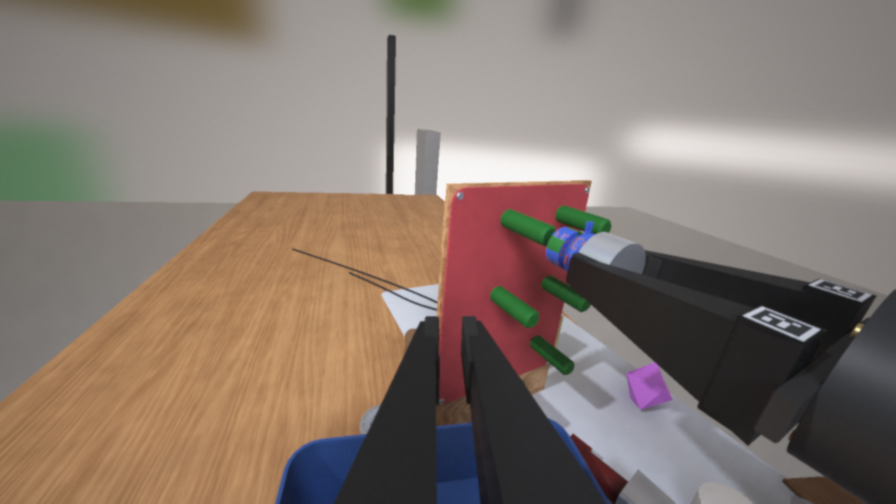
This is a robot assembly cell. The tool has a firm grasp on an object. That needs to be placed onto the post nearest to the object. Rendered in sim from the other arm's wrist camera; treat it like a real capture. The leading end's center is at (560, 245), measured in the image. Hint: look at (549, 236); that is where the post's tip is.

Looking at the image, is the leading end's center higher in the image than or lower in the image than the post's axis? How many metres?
lower, 0.003 m
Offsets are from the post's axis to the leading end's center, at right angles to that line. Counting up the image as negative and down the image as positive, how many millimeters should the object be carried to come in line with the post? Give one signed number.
-3 mm
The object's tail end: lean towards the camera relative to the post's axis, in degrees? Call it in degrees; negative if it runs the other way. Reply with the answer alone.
0
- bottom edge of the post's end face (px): (546, 244)
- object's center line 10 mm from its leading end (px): (572, 251)
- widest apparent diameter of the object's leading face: 40 px
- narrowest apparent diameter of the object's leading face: 25 px
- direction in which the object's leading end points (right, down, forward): [-0.49, -0.35, 0.80]
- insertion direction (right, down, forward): [-0.49, -0.35, 0.80]
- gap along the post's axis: 0.010 m
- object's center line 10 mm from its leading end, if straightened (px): (572, 251)
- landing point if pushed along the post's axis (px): (549, 240)
